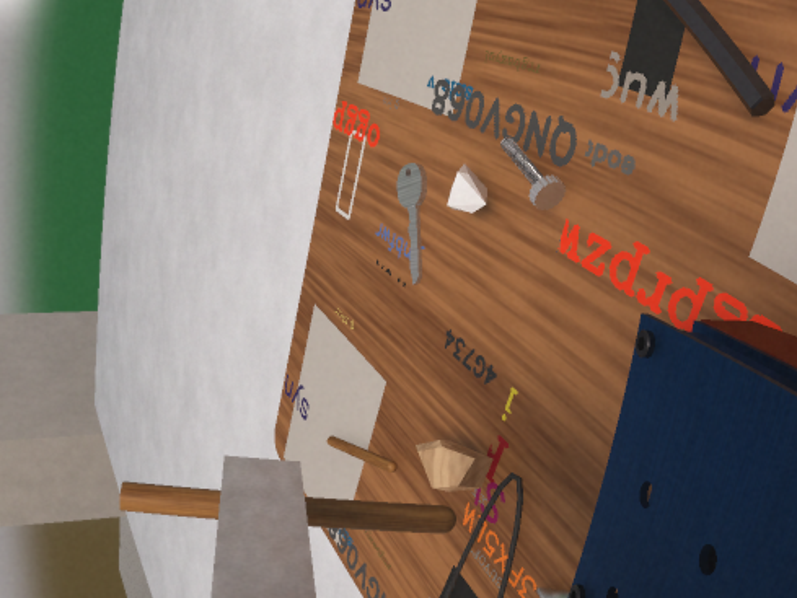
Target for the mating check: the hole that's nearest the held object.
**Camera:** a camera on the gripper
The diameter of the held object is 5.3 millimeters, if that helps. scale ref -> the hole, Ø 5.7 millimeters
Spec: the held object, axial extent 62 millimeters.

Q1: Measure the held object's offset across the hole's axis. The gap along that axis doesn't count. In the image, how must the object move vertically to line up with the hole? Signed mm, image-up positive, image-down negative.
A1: +6.1 mm

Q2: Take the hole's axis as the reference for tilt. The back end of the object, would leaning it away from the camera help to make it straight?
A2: Yes

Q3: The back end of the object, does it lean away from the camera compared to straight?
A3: No

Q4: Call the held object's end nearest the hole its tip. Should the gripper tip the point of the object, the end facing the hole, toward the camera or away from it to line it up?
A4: Toward the camera

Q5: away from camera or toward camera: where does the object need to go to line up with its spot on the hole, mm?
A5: away from camera, 1.1 mm
